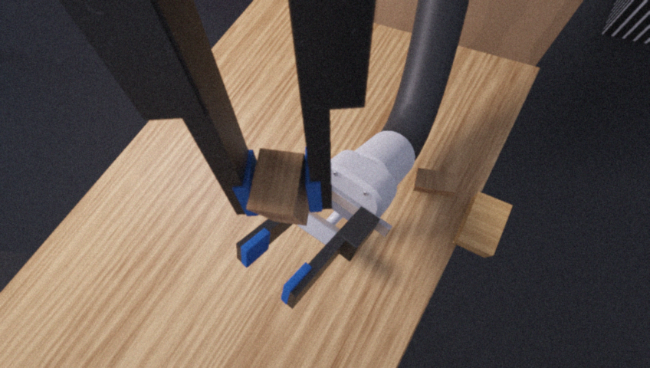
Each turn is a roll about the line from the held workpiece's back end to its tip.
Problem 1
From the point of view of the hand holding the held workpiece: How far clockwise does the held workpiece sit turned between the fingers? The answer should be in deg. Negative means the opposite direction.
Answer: 12
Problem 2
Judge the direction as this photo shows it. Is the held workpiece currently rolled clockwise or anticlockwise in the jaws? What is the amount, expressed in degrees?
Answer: clockwise, 12°
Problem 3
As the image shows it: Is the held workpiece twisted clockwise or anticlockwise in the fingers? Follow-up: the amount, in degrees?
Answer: clockwise, 12°
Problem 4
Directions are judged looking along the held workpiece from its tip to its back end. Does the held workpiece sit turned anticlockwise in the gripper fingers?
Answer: yes
